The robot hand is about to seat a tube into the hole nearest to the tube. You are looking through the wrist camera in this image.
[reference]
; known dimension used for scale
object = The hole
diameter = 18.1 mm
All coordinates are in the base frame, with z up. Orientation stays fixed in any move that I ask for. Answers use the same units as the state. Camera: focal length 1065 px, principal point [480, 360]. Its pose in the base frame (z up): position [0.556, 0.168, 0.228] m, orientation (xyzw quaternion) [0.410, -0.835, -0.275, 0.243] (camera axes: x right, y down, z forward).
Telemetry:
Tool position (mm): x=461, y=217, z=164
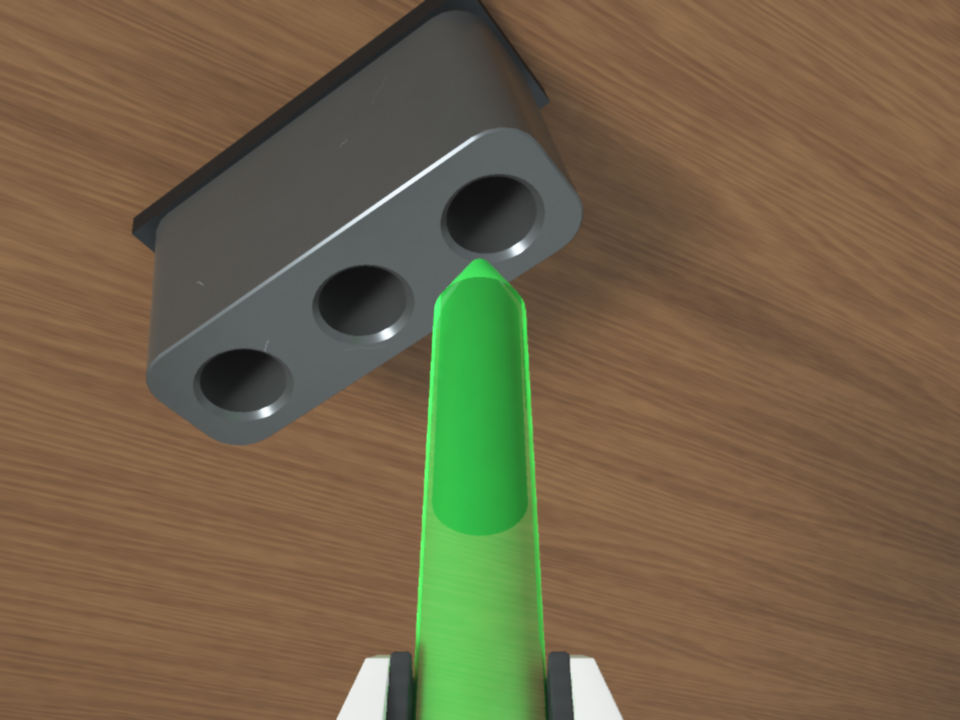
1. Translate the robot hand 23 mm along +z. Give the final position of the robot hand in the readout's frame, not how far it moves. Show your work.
Now at x=461, y=217, z=164
Move by x=0, y=0, z=23
x: 461 + 0 = 461
y: 217 + 0 = 217
z: 164 + 23 = 187
=> x=461, y=217, z=187
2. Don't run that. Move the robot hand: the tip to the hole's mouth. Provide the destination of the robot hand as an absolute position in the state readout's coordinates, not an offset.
x=450, y=216, z=139
